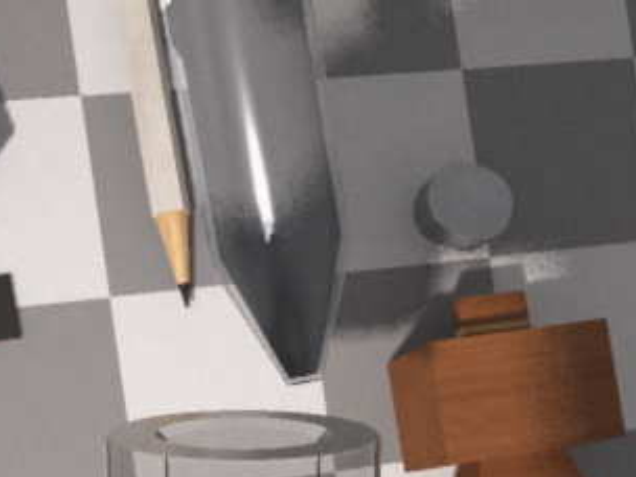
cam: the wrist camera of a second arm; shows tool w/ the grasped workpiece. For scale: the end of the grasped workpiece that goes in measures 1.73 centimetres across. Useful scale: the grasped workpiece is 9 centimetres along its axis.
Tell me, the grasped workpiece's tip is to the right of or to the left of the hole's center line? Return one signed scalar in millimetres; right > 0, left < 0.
7.6
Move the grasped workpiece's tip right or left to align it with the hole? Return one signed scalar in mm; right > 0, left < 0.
-7.6
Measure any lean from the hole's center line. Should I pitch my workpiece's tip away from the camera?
Yes.
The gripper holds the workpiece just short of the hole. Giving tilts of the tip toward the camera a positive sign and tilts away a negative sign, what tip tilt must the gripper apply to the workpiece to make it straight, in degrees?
-4°
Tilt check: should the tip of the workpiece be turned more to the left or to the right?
left
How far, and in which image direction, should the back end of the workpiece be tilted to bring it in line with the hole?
11° to the right
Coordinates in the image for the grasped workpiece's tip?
(304, 382)
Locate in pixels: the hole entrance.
(242, 432)
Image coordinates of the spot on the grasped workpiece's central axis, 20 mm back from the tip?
(274, 216)
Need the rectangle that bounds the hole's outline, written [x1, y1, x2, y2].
[164, 418, 320, 447]
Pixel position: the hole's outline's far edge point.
(244, 418)
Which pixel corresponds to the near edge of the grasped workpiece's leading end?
(304, 383)
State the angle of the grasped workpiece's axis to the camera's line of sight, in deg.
86
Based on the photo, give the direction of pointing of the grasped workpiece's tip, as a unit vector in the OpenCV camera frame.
[0.19, 0.97, 0.17]
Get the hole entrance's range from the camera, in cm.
13.0 cm
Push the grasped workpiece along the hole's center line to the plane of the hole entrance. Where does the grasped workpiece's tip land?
(303, 432)
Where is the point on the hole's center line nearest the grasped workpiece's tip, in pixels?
(242, 381)
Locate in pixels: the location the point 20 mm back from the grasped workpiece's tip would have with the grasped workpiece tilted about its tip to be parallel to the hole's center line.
(307, 212)
